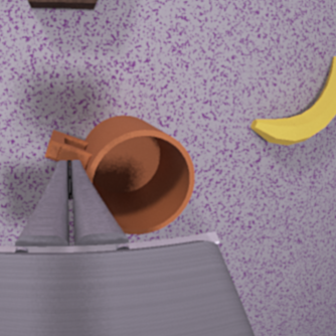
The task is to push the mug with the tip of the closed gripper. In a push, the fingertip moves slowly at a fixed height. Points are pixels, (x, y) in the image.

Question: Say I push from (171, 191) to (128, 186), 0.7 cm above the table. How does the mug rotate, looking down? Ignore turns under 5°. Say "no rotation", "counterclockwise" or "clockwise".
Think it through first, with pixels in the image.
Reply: In the image, it goes mostly left.
The center of mass is at (122, 164). Projected to the push's height, it's at (116, 156).
The push's line passes below the center of mass.
Pushing left, below the center of mass, turns it clockwise.
Answer: clockwise
